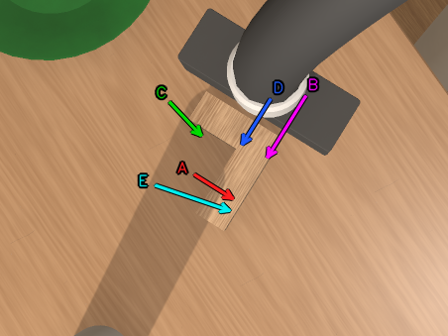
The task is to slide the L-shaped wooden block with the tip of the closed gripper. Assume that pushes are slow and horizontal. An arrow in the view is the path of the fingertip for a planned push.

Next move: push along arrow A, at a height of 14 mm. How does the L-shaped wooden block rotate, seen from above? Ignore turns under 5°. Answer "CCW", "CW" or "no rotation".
CCW
